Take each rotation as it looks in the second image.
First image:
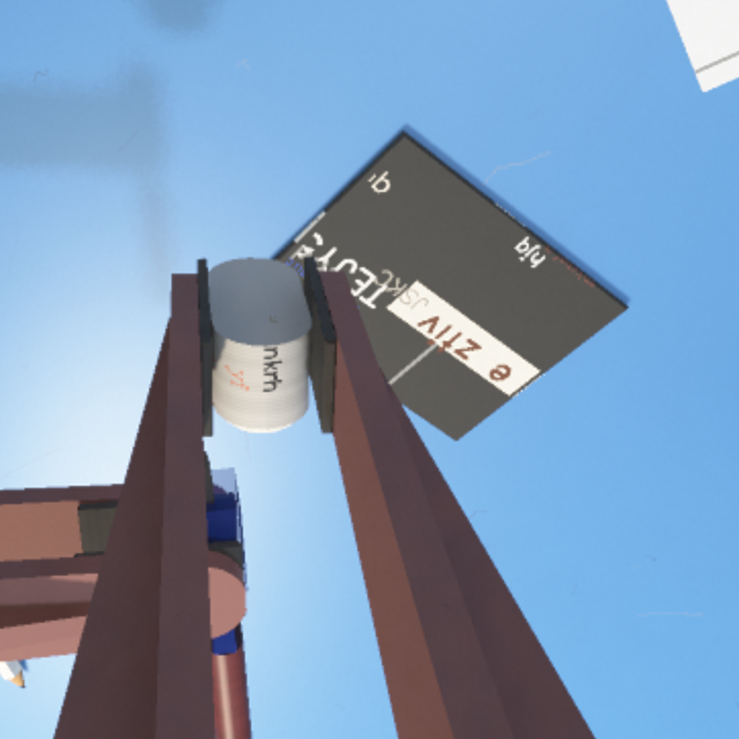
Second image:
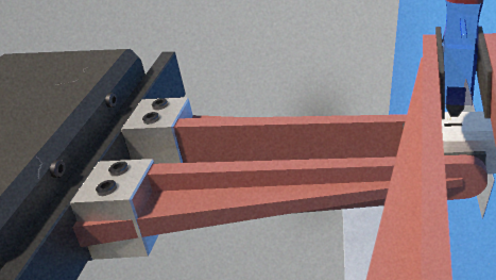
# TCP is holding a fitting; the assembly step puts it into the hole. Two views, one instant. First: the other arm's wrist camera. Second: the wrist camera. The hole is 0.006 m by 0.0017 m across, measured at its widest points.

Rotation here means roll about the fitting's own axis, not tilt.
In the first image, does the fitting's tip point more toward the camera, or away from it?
Toward
